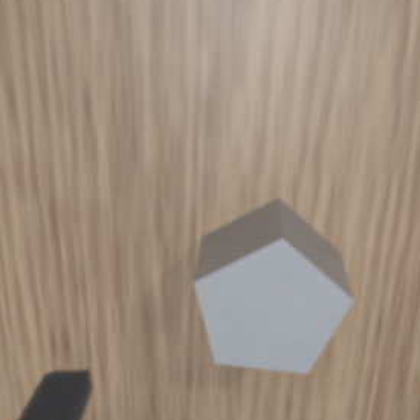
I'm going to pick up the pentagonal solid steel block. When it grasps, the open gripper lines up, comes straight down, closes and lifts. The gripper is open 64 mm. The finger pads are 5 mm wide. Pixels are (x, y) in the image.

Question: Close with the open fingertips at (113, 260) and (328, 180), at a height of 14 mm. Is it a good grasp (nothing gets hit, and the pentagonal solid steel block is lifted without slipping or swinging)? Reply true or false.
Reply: false
